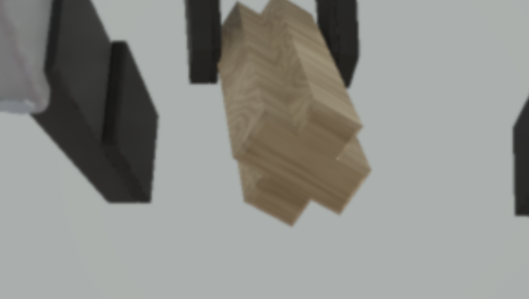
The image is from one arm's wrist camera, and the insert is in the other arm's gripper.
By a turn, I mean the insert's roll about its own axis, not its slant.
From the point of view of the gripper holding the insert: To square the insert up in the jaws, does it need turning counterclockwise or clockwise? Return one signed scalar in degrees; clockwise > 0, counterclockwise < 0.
29
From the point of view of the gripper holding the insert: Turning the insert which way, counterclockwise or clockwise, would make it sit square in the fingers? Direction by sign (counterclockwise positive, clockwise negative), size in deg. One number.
-29
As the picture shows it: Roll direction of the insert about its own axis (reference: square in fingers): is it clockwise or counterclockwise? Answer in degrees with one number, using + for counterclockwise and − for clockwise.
-29
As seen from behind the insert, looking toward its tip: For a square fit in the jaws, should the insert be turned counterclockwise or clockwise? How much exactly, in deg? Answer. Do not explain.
Clockwise, 29°
